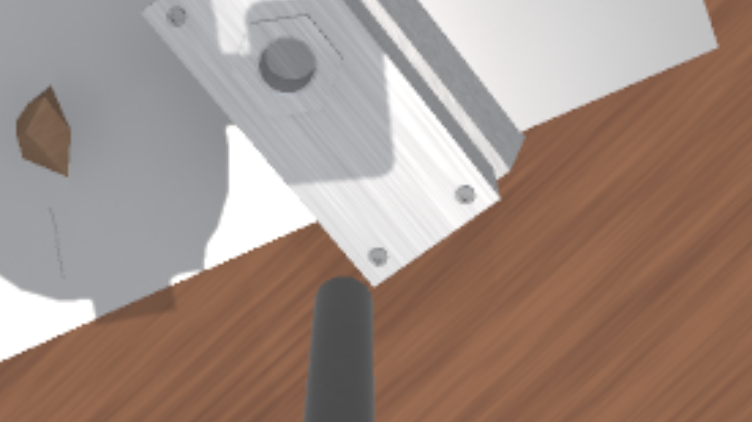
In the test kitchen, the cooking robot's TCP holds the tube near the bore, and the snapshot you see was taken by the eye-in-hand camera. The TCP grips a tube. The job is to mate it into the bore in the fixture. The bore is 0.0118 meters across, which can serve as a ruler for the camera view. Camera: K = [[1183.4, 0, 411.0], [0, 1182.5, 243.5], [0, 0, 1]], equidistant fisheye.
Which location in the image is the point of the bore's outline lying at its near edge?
(292, 40)

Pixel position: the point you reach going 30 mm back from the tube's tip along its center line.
(340, 398)

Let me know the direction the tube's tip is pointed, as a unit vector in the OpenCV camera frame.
[-0.04, -0.37, 0.93]

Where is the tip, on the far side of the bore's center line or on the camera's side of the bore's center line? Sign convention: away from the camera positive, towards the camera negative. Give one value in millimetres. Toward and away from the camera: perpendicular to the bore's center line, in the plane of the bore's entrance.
13.0

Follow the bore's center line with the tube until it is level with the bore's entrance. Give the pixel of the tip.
(360, 143)

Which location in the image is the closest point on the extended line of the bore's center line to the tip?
(237, 199)

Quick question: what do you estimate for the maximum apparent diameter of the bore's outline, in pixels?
56 px

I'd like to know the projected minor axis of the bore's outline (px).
53 px

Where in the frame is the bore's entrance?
(286, 66)

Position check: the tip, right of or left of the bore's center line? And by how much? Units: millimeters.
right, 18.9 mm

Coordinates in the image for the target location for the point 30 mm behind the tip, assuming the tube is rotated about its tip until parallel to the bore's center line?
(333, 403)

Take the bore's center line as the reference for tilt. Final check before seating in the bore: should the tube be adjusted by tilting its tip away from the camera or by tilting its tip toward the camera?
It should be adjusted by tilting its tip 1.6° toward the camera.

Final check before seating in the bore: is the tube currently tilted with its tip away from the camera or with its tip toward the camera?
It is tilted with its tip 1.6° away from the camera.

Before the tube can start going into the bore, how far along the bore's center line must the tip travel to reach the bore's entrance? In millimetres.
78.7 mm

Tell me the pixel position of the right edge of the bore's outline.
(313, 72)

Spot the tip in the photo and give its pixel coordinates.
(343, 303)

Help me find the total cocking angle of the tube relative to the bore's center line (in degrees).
2.1°
